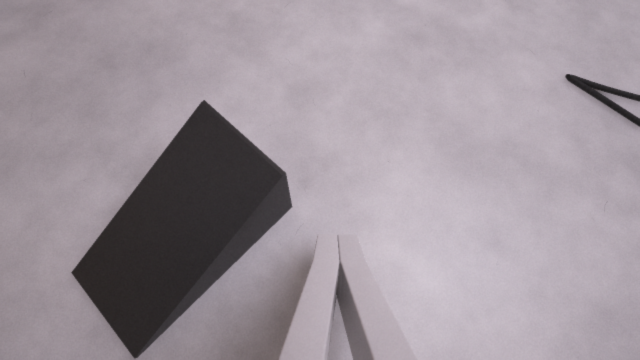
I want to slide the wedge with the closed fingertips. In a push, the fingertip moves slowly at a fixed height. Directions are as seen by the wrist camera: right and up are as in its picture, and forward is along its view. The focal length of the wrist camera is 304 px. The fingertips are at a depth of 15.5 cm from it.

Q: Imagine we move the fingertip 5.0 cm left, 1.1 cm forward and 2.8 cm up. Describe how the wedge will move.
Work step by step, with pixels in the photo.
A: The push goes from [336, 253] to [243, 197].
In the photo, it goes mostly left.
The center of mass is at [202, 210].
The push's line passes above the center of mass.
Pushing left, above the center of mass, turns it counterclockwise.
Answer: It slides, and turns counterclockwise by about 20° (seen from above).

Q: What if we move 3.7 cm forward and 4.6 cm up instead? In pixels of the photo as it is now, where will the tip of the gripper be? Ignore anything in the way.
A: [333, 166]

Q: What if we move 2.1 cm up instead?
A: [336, 212]

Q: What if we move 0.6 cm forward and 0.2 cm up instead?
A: [335, 246]
